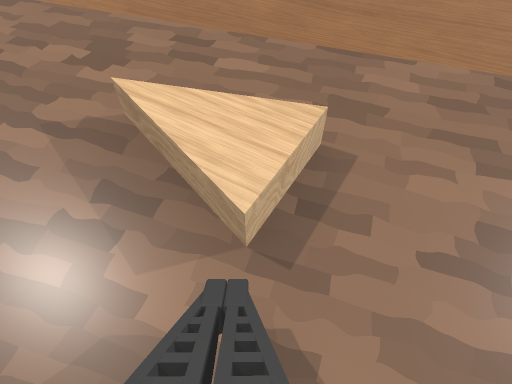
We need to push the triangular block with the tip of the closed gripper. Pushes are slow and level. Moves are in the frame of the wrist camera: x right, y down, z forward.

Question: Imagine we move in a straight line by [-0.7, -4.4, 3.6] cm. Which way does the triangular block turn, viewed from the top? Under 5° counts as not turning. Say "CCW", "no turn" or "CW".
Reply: CCW

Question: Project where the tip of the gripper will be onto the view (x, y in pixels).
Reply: [219, 168]

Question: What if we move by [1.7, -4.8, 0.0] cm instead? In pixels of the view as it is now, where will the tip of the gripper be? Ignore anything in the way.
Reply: [276, 150]
